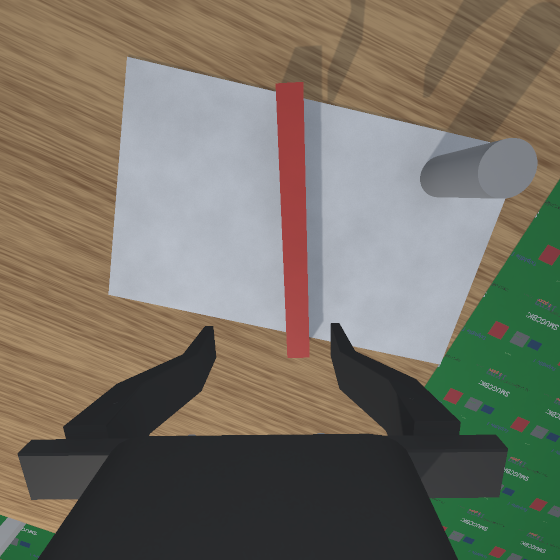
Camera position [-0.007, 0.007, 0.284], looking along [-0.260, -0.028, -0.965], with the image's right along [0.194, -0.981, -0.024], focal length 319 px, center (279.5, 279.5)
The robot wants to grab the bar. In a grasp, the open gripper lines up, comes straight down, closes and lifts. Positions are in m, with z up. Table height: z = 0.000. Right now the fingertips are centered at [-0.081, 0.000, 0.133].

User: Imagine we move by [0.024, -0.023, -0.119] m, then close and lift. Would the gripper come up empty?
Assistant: No.
